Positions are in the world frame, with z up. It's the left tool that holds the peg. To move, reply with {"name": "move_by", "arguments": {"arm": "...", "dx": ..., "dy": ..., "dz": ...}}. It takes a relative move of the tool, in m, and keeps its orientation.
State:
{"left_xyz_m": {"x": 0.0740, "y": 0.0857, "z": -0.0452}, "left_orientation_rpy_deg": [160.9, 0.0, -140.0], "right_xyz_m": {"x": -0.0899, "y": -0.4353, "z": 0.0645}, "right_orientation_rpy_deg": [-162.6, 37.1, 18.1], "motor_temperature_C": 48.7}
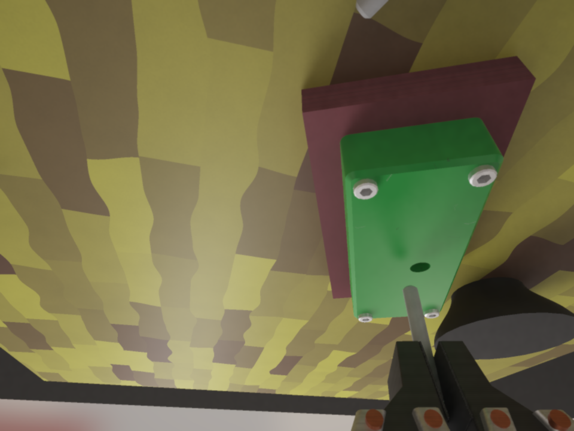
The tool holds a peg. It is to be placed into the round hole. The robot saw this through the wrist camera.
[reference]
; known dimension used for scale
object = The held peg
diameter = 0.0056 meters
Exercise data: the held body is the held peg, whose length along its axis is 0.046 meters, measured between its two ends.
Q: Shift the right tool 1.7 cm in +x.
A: {"name": "move_by", "arguments": {"arm": "right", "dx": 0.0170, "dy": 0.0000, "dz": 0.0000}}
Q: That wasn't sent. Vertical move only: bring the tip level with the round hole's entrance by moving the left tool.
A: {"name": "move_by", "arguments": {"arm": "left", "dx": 0.0000, "dy": 0.0000, "dz": -0.0068}}
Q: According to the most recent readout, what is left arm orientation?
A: [160.9, 0.0, -140.0]
